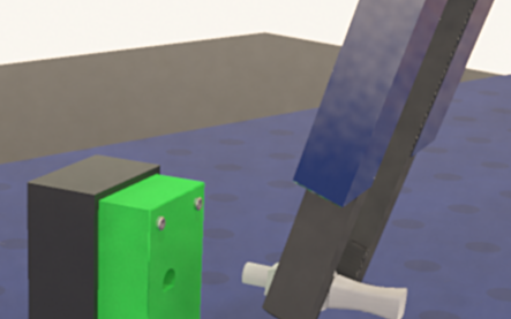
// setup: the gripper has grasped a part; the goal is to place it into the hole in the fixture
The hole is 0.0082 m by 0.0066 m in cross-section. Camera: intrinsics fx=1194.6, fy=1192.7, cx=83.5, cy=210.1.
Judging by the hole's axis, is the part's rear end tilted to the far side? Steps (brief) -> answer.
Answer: Tip at (245,273)
30 mm back along its center line: (343,293)
If it were straight, that would be at (339,293)
The difference has a component of 4.9 px to the far side
At about 1.09 px/mm, that's 4.9 / 1.09 = 4.5 mm
Its rear end leans asin(4.5 / 30) = 9° that way, so its tip points to the near side
Answer: Yes
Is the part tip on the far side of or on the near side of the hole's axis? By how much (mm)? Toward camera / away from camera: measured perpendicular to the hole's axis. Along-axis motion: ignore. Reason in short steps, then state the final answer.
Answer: Tip at (245,273), hole at (169,281)
Gap along the axis ≈ 19.4 mm
Pushed straight in, it lands at (188,262)
Its miss has a component of 15.3 px to the far side
Scale that way ≈ 1.42 px/mm
Offset = 15.3 / 1.42 = 10.8 mm
Answer: Far side, 10.8 mm
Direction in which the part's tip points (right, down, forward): [-0.91, -0.17, 0.38]
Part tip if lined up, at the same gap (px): (226,294)
